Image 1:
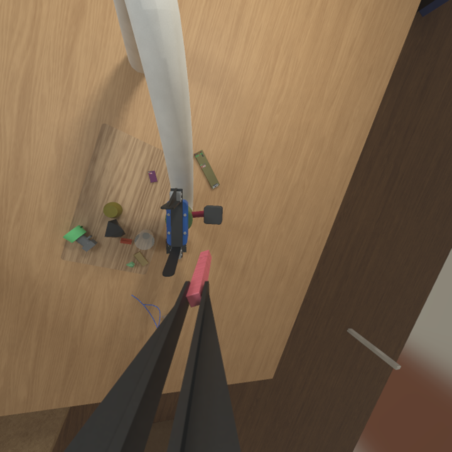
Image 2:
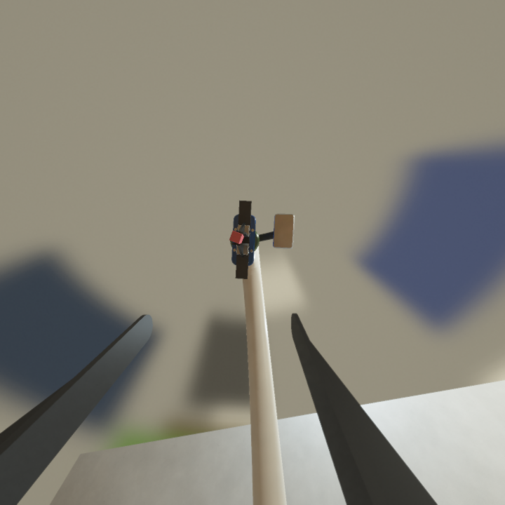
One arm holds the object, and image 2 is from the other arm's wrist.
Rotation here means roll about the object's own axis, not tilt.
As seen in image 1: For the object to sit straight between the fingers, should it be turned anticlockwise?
No
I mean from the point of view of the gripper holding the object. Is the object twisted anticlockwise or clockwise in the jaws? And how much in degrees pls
Anticlockwise, 18 degrees
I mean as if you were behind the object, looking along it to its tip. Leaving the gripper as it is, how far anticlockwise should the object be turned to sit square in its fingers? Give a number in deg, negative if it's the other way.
-18
